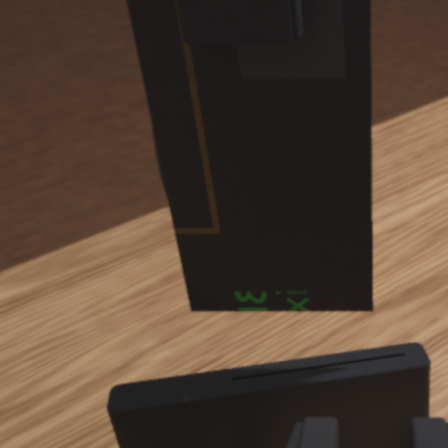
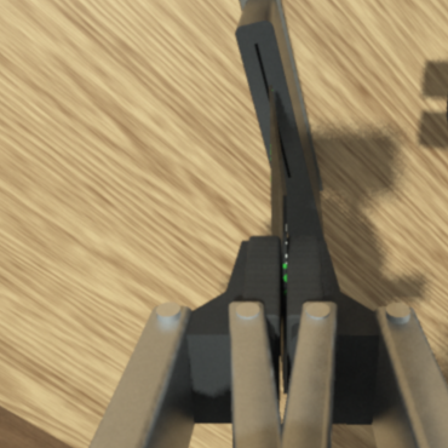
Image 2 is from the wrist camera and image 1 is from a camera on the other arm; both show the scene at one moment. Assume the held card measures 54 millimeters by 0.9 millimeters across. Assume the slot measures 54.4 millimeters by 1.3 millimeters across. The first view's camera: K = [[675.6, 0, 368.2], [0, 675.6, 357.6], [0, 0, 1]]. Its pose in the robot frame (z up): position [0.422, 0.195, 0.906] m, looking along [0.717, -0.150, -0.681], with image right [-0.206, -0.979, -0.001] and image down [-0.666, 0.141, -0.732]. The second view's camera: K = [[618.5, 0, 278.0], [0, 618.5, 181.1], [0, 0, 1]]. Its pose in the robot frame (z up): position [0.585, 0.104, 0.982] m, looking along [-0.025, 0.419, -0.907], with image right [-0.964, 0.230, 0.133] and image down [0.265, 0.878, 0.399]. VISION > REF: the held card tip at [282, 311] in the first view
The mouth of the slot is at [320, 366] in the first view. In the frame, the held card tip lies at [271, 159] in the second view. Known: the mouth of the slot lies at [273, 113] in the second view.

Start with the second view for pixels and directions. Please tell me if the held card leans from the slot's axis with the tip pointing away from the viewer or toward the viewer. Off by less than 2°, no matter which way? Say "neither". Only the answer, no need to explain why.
neither
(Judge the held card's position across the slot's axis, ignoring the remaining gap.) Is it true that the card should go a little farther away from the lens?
No
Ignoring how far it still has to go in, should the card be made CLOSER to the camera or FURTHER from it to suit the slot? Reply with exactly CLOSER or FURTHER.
CLOSER
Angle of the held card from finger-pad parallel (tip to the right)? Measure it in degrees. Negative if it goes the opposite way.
-3
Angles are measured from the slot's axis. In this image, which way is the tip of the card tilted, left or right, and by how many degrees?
Left, 3 degrees
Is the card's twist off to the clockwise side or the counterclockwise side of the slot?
clockwise
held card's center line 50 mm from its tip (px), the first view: [264, 145]
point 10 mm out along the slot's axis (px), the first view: [317, 339]
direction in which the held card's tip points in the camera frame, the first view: [0.01, 0.79, 0.61]
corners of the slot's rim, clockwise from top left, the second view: [254, 46], [258, 46], [290, 174], [287, 175]
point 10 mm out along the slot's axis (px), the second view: [273, 123]
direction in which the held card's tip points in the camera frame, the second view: [-0.05, -0.41, 0.91]
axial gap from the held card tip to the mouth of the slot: 19.9 mm
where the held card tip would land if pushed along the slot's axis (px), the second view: [272, 138]
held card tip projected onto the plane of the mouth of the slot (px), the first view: [288, 366]
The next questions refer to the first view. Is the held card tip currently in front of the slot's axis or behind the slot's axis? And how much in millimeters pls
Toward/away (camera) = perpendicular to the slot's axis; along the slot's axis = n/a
behind, 2.0 mm
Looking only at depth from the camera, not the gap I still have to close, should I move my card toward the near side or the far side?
Toward the near side.
